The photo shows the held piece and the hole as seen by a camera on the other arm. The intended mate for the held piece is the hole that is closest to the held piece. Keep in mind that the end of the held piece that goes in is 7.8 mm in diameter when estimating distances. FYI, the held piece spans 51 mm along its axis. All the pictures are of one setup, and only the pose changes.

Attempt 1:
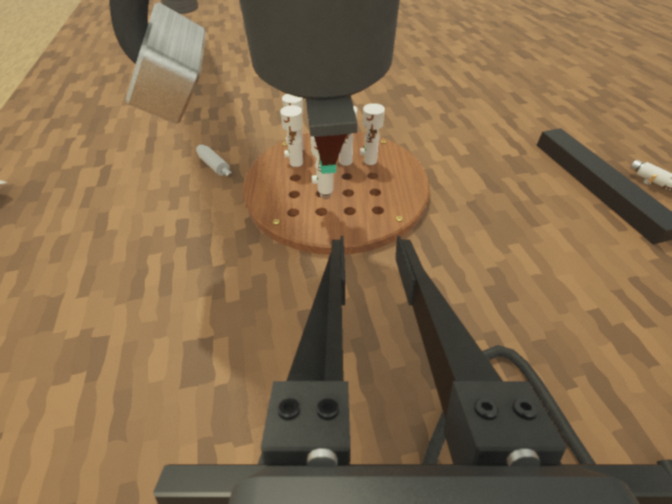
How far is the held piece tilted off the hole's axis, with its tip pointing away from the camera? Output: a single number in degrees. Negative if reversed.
8
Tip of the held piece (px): x=325, y=195
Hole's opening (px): x=321, y=211
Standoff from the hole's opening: 12 mm

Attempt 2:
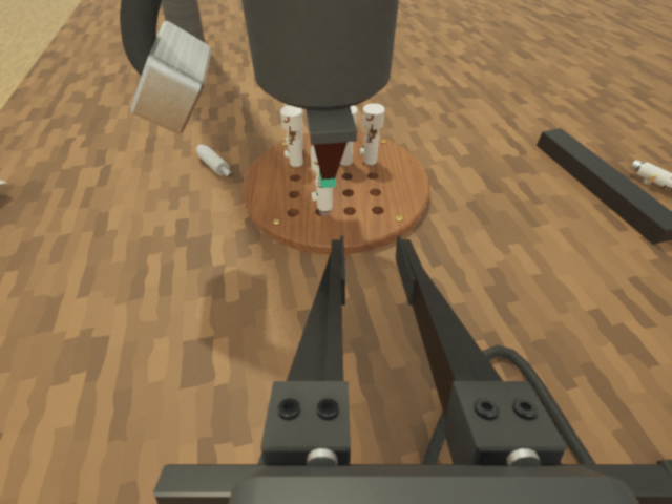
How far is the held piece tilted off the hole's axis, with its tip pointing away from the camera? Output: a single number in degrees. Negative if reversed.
3
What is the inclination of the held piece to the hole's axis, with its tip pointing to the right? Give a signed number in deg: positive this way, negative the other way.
-1
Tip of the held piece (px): x=325, y=212
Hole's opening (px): x=321, y=211
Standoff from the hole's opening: 4 mm

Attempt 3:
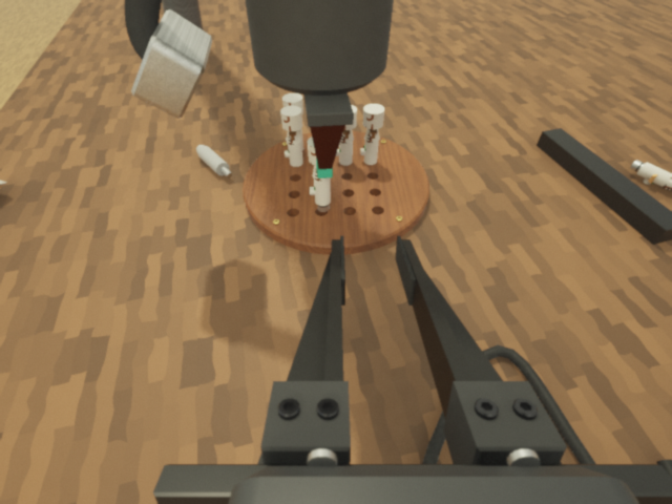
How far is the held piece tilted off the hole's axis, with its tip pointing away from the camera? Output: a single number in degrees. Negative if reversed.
-2
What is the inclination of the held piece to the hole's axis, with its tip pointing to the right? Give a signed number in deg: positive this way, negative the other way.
0
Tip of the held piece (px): x=323, y=208
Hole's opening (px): x=321, y=211
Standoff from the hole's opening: 5 mm

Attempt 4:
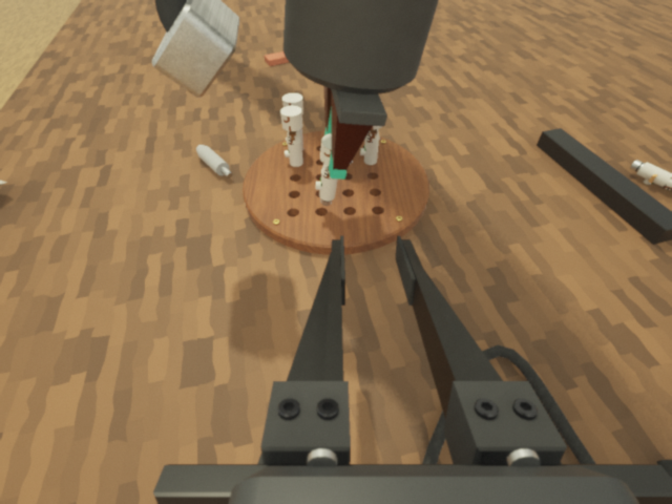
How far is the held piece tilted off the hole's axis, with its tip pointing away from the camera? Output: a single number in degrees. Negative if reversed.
7
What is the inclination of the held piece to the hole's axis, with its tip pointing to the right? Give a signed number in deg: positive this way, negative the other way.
-7
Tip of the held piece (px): x=326, y=202
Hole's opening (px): x=321, y=211
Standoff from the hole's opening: 8 mm

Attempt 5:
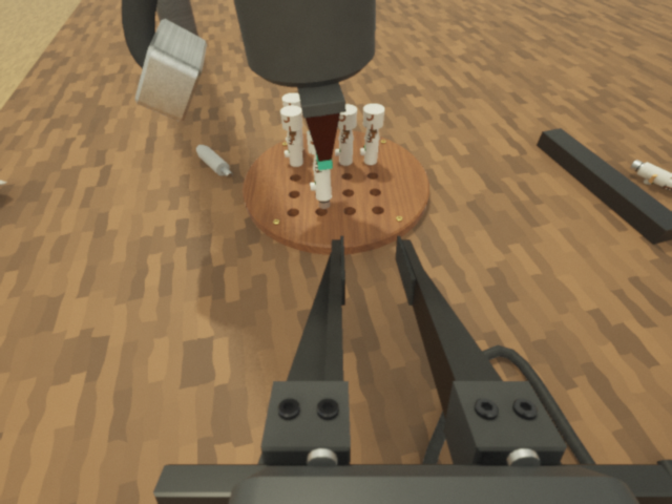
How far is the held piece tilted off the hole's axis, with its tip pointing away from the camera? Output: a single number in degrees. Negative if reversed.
-14
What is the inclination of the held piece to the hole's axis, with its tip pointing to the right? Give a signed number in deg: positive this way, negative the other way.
2
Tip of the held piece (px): x=324, y=206
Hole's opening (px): x=321, y=211
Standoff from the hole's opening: 6 mm

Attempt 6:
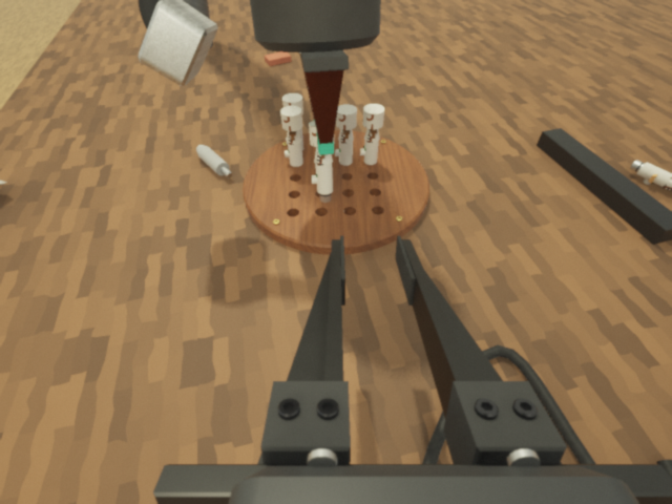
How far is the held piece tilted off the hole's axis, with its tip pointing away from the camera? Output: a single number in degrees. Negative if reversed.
-14
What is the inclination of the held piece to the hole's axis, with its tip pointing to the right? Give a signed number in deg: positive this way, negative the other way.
1
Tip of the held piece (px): x=325, y=200
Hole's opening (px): x=321, y=211
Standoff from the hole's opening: 12 mm
